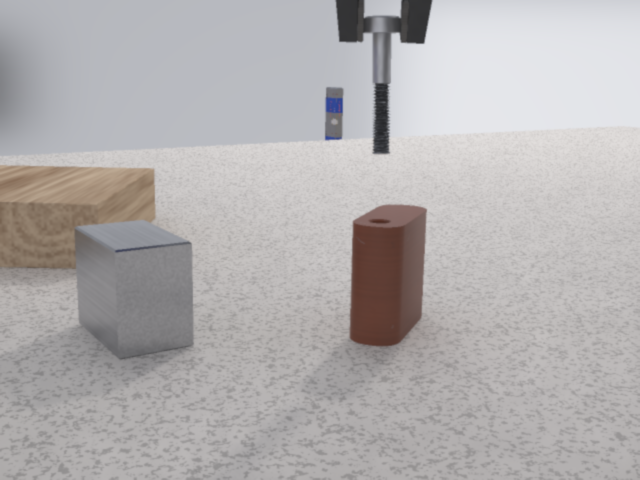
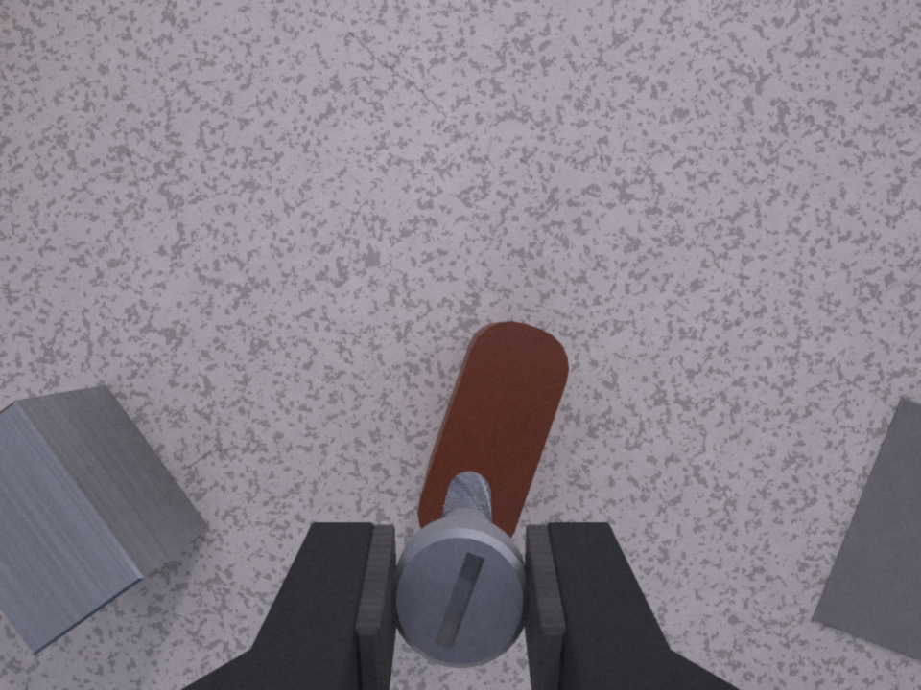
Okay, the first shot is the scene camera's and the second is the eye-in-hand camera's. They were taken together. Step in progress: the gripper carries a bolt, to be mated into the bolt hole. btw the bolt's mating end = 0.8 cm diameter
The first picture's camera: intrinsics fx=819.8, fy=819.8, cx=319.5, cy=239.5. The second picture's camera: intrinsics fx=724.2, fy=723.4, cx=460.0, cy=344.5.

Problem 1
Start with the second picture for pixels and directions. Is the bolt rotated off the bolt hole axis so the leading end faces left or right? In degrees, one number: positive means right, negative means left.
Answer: 2
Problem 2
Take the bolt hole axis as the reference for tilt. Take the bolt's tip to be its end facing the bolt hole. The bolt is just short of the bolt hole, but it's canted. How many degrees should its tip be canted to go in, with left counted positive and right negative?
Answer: +2°
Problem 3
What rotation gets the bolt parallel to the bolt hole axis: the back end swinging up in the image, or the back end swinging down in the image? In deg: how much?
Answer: 1 degree down
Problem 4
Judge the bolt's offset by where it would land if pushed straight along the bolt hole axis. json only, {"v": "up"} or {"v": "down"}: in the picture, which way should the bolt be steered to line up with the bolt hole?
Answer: {"v": "down"}
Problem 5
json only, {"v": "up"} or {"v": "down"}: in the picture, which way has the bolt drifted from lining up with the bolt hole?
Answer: {"v": "up"}
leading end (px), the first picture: (381, 153)
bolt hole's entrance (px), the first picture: (379, 221)
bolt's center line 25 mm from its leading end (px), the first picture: (381, 93)
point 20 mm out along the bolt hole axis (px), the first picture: (381, 173)
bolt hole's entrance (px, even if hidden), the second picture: (467, 505)
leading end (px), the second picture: (469, 492)
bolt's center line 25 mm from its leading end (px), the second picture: (466, 526)
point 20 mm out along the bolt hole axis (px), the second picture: (468, 530)
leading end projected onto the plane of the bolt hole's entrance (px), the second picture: (468, 463)
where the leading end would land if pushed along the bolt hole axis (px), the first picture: (378, 216)
